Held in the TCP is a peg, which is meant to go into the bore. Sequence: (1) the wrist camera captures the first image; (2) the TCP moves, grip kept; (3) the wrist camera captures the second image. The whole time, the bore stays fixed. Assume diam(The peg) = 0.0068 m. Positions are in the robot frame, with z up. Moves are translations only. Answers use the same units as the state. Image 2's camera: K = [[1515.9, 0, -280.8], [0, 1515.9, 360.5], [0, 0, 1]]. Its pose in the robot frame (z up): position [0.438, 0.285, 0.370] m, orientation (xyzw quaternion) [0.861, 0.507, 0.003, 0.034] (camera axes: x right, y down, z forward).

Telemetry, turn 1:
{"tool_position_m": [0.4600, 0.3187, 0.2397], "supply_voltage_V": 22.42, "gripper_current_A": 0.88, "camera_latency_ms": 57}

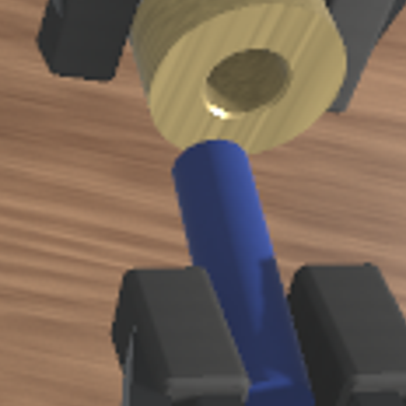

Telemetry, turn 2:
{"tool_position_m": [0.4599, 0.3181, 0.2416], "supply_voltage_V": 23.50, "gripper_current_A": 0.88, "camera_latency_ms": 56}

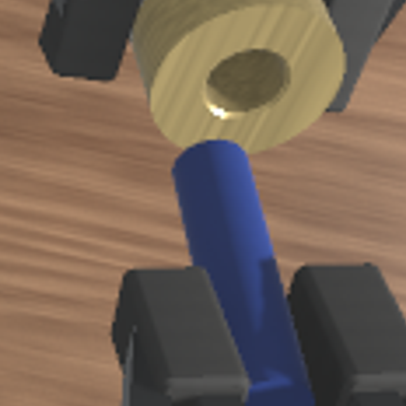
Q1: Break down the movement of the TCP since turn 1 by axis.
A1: [-0.0001, -0.0006, 0.0019]
